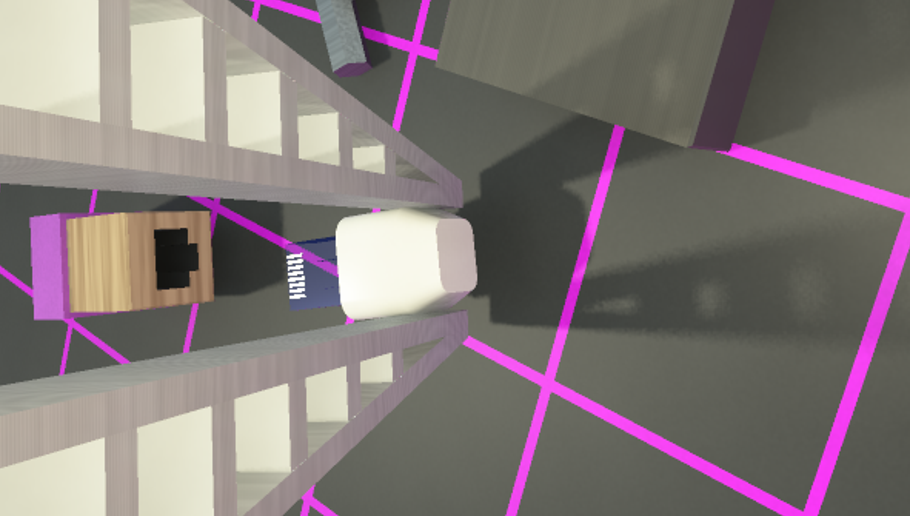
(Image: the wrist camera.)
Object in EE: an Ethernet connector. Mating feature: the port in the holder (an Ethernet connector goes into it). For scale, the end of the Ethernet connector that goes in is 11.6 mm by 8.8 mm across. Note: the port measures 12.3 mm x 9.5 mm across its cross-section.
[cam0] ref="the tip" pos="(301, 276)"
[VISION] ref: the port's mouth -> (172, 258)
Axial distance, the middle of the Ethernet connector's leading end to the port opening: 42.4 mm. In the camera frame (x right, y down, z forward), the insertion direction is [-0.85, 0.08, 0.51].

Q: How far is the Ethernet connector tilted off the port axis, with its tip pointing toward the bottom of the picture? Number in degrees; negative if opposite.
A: +4
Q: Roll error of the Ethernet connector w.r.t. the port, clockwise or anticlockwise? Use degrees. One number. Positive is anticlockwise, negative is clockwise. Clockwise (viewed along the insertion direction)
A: -2
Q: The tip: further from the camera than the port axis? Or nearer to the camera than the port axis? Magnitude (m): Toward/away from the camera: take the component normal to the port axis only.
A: 0.0030 m nearer
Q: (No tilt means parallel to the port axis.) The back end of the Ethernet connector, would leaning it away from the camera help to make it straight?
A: No
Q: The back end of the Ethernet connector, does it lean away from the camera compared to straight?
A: Yes
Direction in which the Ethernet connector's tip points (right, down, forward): [-0.89, 0.14, 0.44]
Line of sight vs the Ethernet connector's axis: 45°
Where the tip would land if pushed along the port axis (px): (159, 283)
